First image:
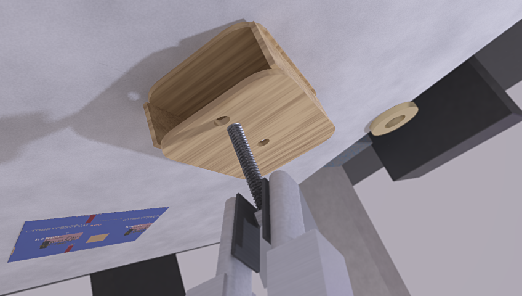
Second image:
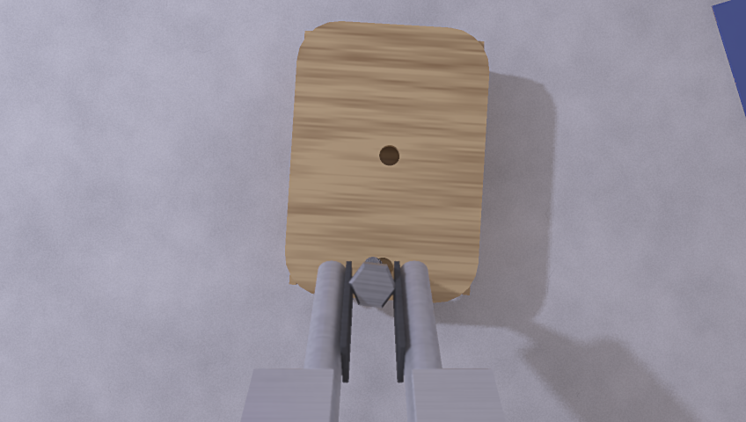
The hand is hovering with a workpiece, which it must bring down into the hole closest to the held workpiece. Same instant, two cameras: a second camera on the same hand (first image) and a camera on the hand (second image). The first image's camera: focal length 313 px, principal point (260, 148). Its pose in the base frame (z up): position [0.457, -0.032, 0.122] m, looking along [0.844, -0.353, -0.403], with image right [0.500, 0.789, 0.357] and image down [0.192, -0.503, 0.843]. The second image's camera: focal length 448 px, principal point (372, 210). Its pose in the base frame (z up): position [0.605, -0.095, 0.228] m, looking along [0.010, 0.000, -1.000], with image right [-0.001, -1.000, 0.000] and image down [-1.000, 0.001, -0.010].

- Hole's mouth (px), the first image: (222, 121)
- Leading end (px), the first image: (233, 126)
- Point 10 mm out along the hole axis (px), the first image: (228, 136)
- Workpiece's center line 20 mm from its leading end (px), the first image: (246, 160)
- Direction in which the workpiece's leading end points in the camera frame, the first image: [-0.36, -0.84, 0.40]
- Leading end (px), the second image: (373, 265)
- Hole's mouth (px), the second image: (382, 267)
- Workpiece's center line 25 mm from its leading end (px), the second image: (373, 273)
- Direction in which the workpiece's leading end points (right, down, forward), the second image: [0.00, 0.01, 1.00]
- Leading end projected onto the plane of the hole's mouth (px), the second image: (373, 264)
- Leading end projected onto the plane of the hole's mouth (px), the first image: (230, 117)

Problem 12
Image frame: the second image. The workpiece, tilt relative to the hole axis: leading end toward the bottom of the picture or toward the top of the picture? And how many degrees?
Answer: 0°

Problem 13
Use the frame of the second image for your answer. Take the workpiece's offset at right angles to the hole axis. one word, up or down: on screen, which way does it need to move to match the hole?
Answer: down

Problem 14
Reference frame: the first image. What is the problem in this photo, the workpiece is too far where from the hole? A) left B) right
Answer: B

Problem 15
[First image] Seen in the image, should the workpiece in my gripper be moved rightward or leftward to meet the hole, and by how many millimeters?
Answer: Leftward, 4 mm

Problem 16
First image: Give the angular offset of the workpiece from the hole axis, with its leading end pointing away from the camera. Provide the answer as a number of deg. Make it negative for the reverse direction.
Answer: 0
